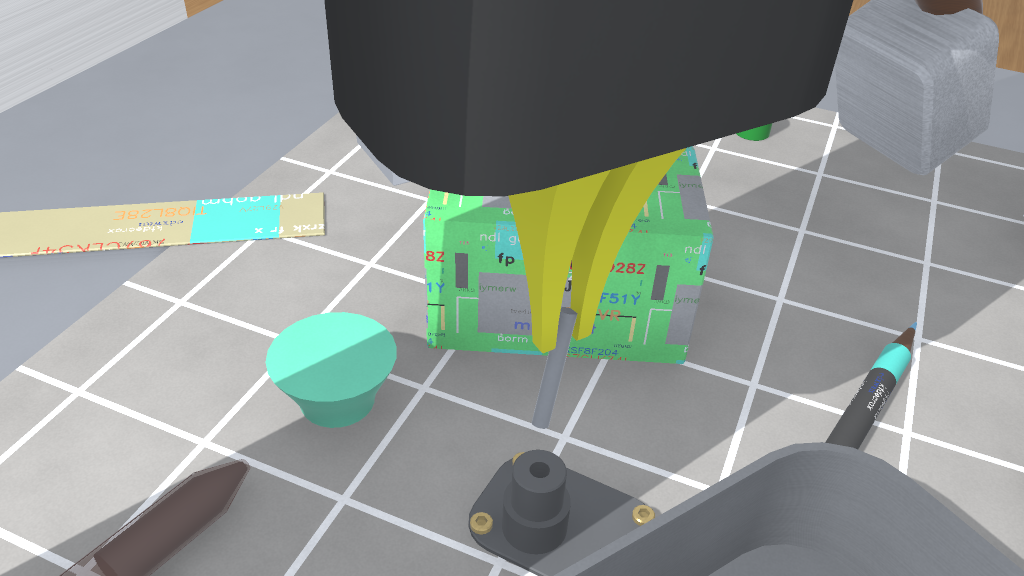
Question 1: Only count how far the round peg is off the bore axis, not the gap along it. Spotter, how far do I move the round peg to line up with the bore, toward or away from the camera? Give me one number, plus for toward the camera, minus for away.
+1.4 mm
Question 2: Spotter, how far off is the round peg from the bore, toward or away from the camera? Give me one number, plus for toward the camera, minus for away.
-1.4 mm
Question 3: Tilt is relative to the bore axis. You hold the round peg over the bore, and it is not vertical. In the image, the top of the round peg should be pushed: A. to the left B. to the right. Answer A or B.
A
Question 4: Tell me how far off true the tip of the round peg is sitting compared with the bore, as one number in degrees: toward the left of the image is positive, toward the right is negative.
8°
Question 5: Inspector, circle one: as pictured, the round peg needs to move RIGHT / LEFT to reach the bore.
Right
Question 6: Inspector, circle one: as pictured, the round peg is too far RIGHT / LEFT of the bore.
Left
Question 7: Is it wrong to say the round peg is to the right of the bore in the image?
Yes
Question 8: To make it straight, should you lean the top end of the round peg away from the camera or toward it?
toward
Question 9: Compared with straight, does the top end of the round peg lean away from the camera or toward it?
away
